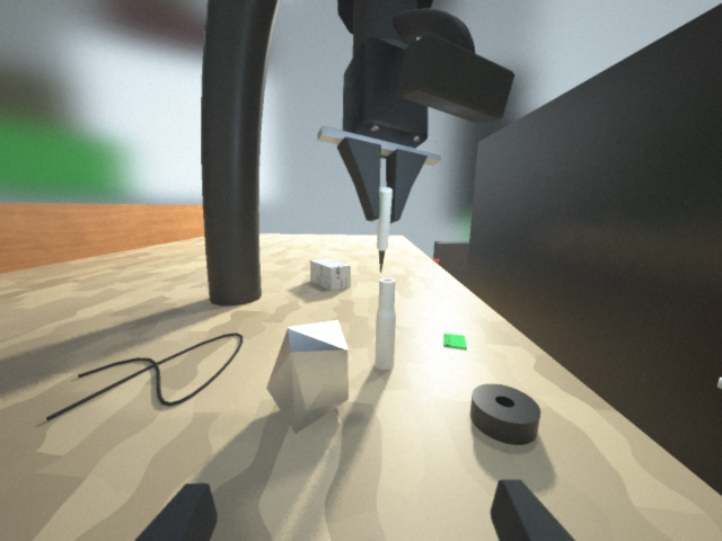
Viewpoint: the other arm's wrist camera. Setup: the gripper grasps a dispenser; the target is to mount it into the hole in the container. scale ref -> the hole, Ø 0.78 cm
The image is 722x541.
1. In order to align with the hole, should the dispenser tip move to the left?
no
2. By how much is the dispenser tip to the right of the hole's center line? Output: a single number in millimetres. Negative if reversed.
-5.9
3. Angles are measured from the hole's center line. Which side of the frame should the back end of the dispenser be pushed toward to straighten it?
Left
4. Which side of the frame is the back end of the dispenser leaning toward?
Right
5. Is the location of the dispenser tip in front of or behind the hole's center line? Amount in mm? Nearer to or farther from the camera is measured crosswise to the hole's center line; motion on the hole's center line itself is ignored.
Unclear from this view: somewhere between 25.0 mm in front and 8.0 mm in front. I'd look again from closer, or from another side.
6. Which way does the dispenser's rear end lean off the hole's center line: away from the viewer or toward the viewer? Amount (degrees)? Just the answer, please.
toward, 20 deg
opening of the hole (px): (387, 280)
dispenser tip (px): (380, 273)
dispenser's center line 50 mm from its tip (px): (384, 217)
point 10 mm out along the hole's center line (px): (387, 269)
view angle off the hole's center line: 76 deg
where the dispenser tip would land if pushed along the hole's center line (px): (380, 283)
